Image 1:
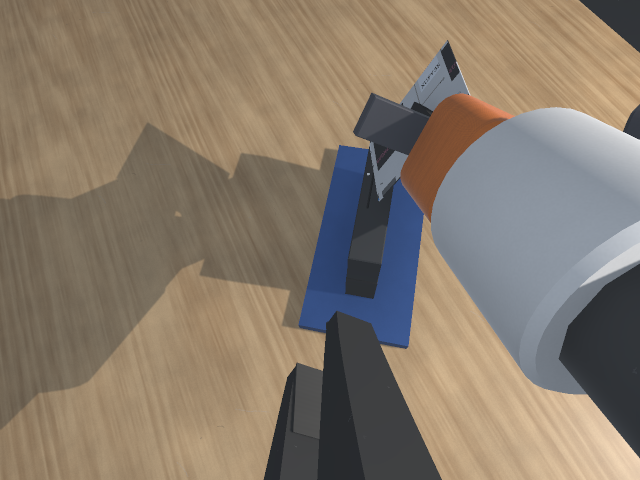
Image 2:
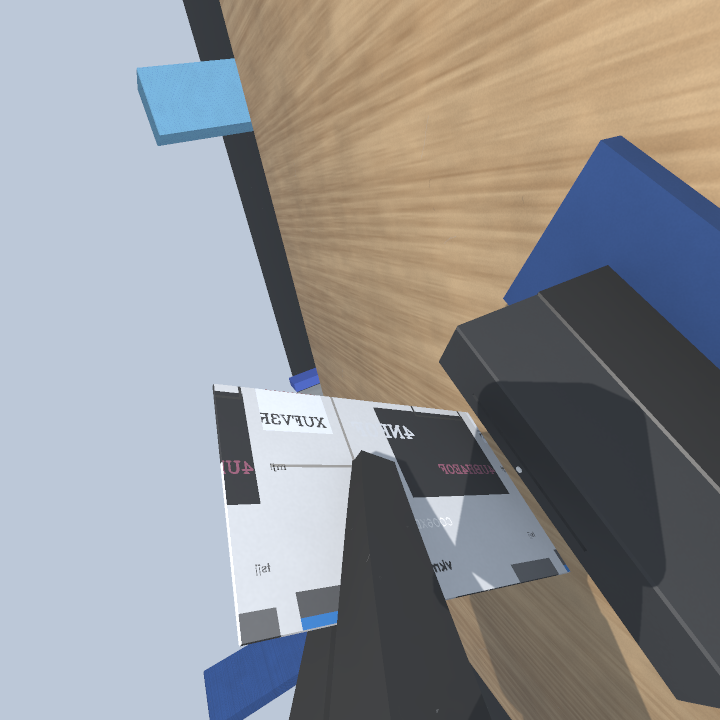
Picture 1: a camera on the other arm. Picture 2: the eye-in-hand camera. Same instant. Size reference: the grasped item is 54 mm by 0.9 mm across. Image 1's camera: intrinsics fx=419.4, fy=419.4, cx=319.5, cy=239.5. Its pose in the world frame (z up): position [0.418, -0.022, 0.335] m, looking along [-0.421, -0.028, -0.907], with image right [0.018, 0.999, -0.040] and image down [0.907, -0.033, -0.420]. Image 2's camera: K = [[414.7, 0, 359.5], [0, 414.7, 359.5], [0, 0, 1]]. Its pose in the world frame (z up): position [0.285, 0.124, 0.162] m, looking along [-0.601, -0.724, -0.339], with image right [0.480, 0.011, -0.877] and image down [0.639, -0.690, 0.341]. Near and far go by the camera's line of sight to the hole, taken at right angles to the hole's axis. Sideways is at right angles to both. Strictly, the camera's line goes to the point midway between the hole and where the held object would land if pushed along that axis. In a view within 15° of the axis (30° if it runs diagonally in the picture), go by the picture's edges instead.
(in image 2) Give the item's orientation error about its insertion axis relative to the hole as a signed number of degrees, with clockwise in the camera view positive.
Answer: -12°
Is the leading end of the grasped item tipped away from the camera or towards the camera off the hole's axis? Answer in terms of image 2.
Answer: Away
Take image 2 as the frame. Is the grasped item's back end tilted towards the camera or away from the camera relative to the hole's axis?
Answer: Towards
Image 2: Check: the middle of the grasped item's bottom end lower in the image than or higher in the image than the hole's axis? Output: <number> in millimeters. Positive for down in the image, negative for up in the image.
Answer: +1.9
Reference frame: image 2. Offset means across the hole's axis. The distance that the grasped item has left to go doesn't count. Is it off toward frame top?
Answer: No
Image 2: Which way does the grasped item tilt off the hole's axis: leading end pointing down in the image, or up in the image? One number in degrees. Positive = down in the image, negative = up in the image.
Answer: +17
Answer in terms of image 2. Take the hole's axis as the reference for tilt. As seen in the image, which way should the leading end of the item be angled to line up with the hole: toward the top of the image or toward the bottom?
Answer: top
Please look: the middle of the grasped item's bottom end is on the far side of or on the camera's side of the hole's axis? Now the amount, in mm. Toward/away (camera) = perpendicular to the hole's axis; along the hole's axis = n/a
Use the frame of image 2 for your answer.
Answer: Camera's side, 0.2 mm
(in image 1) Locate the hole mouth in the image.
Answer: (373, 175)
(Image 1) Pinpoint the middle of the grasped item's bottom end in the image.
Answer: (373, 171)
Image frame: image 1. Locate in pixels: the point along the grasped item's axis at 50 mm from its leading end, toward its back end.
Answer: (418, 117)
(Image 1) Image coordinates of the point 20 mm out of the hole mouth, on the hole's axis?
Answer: (375, 158)
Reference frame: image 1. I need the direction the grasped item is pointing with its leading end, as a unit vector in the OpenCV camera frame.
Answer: [-0.44, 0.54, 0.72]
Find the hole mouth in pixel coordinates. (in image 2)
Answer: (524, 465)
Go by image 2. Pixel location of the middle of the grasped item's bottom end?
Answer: (511, 481)
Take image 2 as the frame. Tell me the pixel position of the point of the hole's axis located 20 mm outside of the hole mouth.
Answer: (473, 495)
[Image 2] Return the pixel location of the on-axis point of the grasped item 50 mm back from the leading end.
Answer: (376, 483)
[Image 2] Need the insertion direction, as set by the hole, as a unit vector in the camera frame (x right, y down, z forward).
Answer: [0.88, -0.34, 0.34]
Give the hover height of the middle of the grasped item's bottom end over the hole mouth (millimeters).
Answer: 7.1 mm
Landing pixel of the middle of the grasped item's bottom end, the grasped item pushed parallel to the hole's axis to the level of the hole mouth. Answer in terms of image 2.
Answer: (528, 471)
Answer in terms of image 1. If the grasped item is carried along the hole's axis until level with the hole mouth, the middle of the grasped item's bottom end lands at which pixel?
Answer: (373, 177)
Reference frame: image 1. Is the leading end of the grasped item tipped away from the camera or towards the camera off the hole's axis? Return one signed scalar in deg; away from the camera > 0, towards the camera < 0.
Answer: -17
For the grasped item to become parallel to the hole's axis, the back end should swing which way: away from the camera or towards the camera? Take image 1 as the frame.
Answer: Towards
